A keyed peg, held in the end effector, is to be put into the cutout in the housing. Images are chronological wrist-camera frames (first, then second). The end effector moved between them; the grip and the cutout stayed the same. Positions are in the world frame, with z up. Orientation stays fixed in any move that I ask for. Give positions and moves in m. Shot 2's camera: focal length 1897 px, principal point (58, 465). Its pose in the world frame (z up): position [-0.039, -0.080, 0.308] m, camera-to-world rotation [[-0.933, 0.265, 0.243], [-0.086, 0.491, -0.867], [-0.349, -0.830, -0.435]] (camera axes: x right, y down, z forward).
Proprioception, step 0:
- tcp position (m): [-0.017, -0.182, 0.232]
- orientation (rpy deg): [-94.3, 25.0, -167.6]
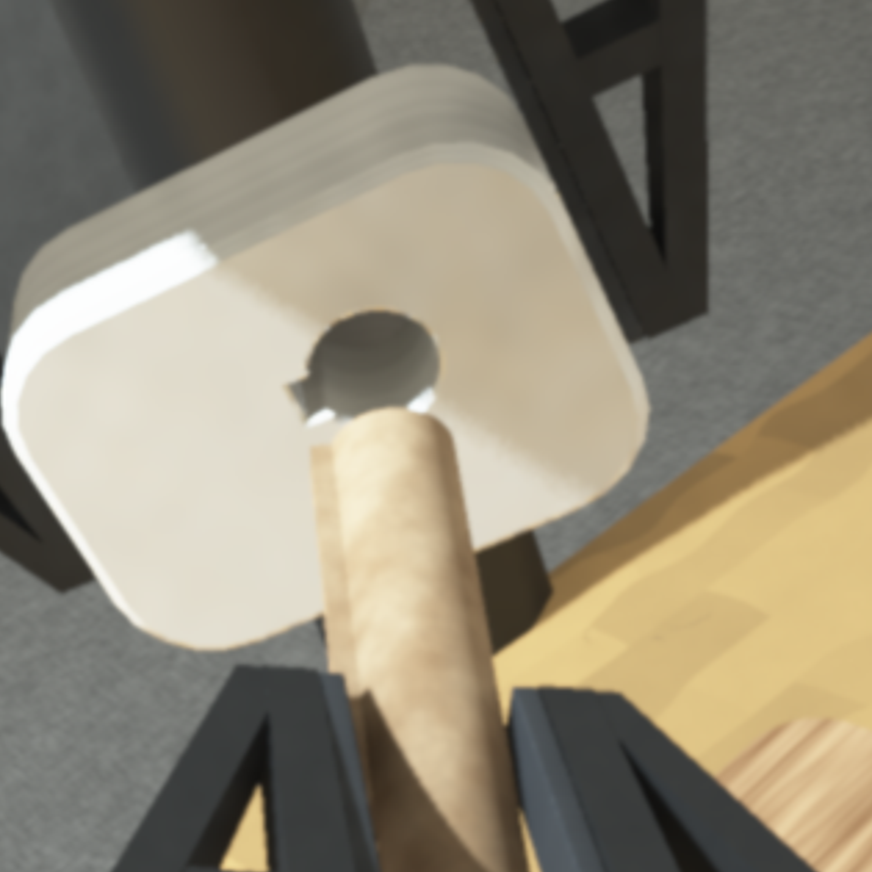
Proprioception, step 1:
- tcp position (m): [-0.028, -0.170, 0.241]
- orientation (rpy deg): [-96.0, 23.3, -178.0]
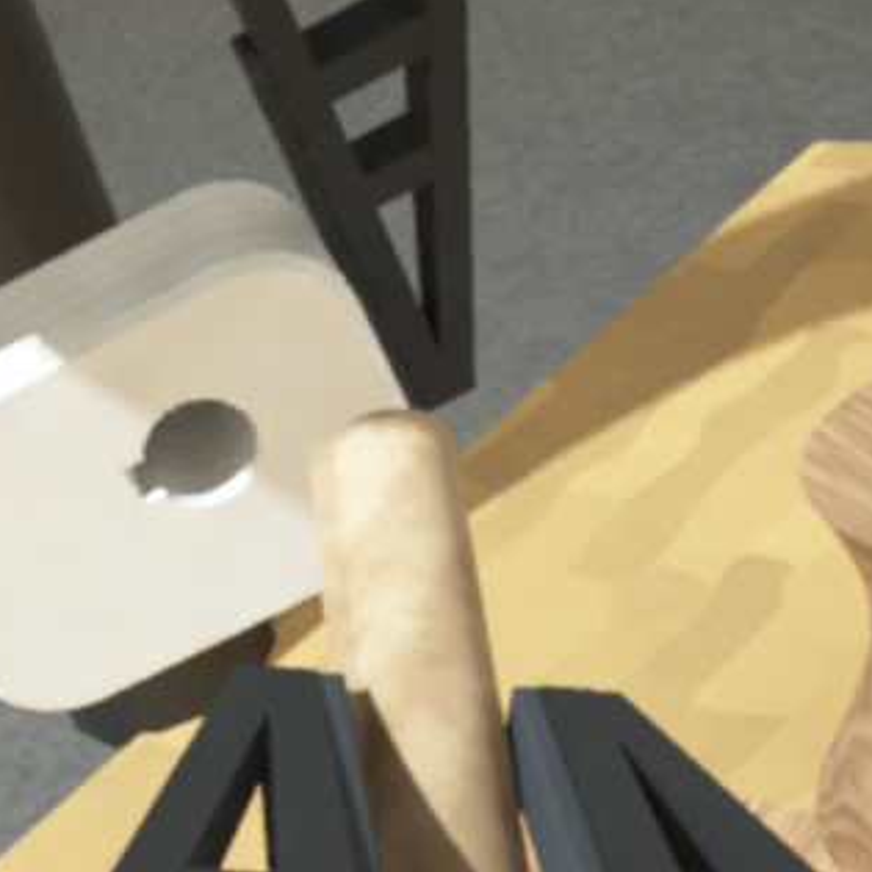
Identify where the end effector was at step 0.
[-0.017, -0.182, 0.232]

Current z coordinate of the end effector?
0.241 m

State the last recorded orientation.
[-96.0, 23.3, -178.0]
